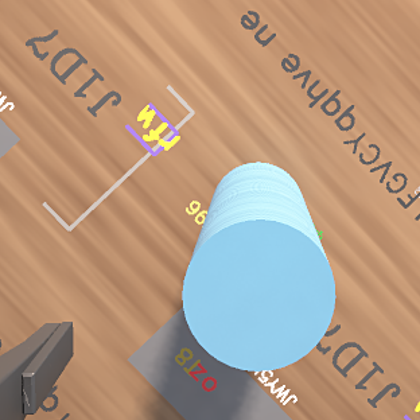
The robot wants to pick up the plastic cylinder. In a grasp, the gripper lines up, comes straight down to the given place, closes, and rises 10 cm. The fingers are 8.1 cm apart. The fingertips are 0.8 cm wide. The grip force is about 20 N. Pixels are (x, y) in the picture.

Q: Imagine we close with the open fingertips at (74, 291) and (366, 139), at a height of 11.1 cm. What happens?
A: The fingers miss it, and close on air.
